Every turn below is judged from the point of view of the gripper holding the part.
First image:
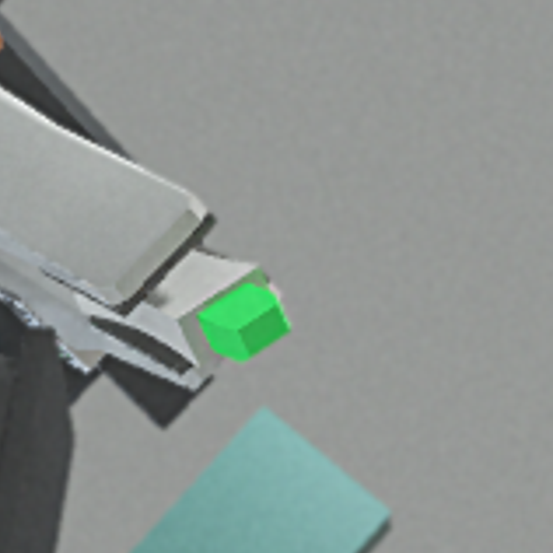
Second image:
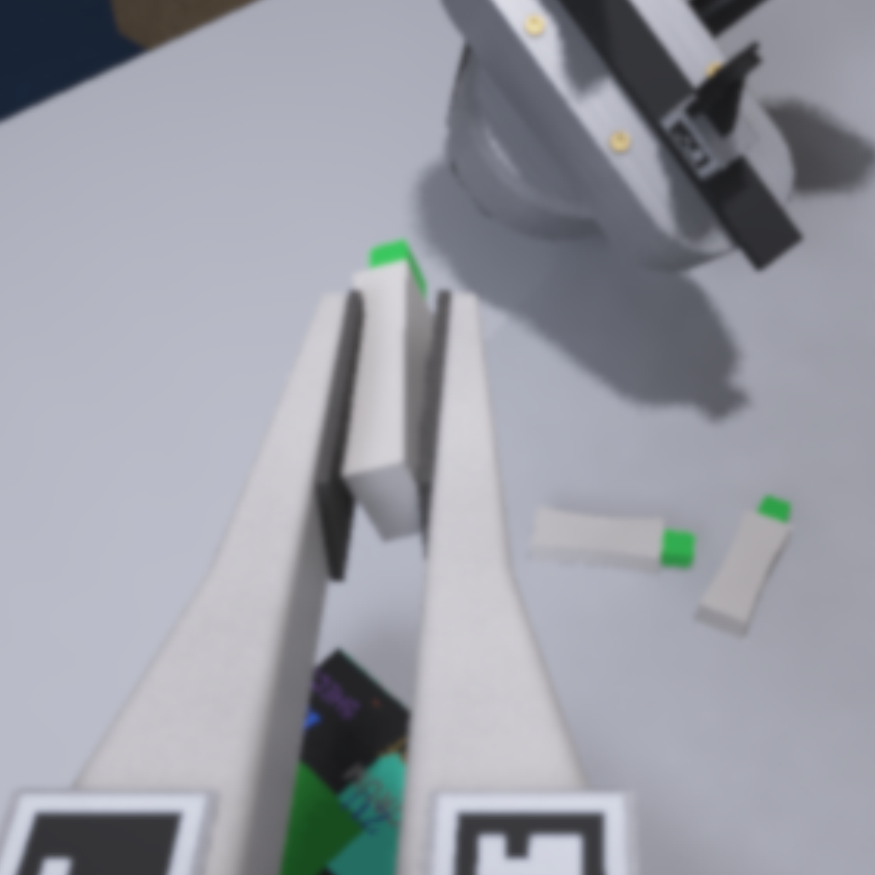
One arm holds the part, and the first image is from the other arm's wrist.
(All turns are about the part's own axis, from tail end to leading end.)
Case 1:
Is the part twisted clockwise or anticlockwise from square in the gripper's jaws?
anticlockwise
